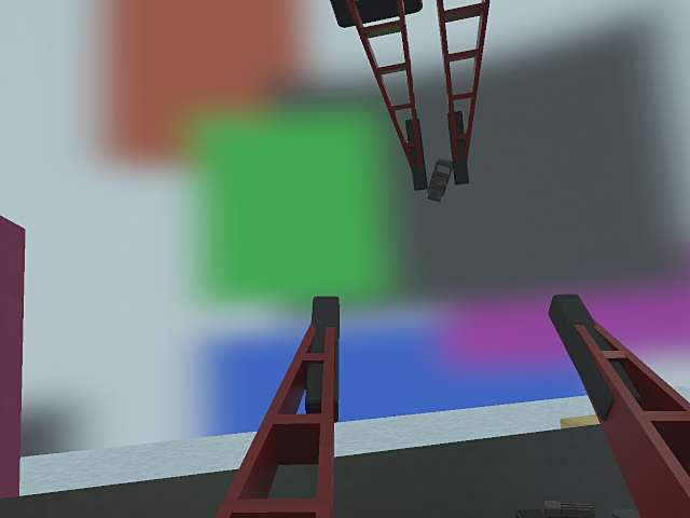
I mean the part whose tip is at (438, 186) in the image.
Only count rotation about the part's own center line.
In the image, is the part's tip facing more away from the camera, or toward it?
toward
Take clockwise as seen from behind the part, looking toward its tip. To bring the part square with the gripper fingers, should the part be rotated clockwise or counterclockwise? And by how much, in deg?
24 degrees clockwise
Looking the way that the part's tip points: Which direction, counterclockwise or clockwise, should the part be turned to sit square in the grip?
clockwise
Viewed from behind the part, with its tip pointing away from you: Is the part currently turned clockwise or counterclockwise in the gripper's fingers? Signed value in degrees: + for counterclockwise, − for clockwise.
24
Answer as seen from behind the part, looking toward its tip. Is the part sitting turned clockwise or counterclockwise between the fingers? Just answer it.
counterclockwise
